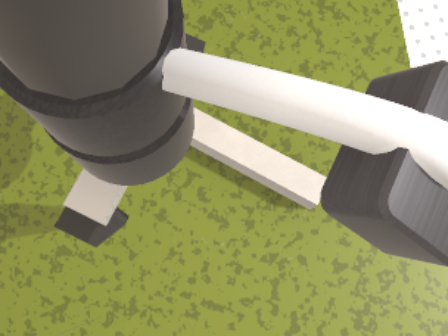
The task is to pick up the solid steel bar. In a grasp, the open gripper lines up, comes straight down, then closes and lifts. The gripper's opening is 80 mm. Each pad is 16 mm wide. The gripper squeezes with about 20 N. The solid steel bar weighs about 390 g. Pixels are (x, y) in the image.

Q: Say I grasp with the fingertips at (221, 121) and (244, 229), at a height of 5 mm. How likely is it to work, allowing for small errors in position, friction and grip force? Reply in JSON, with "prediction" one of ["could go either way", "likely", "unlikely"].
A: {"prediction": "could go either way"}
